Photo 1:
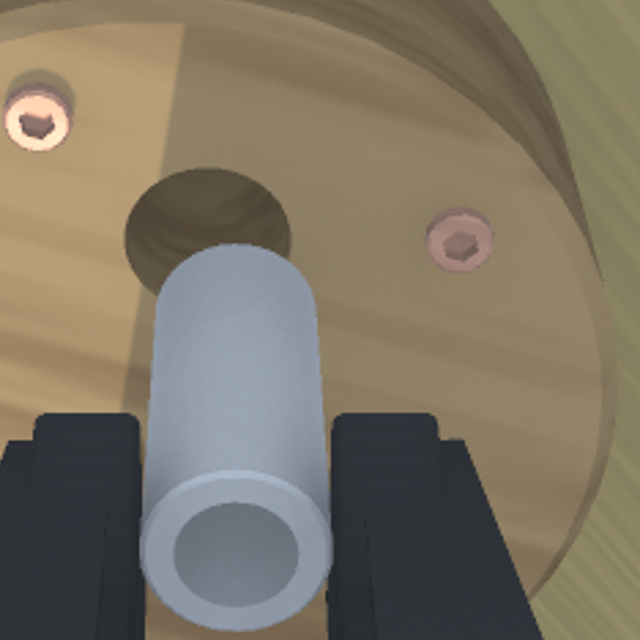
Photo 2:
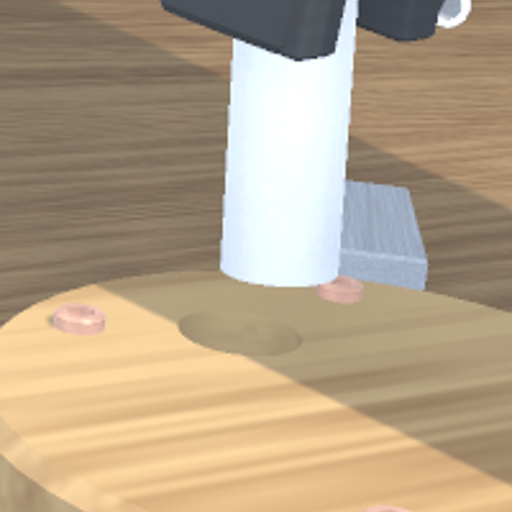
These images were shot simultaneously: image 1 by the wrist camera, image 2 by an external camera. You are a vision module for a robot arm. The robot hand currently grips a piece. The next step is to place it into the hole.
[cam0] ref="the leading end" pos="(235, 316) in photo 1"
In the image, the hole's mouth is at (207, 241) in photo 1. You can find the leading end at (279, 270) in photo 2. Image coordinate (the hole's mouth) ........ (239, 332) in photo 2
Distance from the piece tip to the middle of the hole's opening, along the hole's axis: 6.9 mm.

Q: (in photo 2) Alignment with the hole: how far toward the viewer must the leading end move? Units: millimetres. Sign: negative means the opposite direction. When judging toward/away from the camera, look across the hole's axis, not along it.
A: 0.6
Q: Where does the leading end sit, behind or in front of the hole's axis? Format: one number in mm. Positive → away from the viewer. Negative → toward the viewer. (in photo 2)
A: 0.6
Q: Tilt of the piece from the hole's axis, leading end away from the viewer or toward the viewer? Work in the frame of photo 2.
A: Toward
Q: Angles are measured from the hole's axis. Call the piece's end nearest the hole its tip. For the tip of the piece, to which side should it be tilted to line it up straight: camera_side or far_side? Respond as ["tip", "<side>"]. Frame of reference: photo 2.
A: ["tip", "far_side"]
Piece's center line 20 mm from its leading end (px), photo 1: (236, 461)
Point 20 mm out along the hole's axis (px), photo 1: (204, 394)
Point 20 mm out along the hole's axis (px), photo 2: (266, 140)
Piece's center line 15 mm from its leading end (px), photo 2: (288, 122)
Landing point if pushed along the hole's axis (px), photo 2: (270, 335)
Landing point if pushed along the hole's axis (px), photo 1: (235, 266)
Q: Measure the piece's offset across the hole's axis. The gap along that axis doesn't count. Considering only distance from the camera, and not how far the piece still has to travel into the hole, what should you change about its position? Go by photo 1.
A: Move it closer to the camera
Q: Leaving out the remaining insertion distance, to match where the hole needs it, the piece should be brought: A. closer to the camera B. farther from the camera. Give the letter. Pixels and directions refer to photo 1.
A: A
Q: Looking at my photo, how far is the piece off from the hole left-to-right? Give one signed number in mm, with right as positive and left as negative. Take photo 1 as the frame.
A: +2.1 mm
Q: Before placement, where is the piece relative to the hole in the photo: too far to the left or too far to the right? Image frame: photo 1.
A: It's too far to the right.
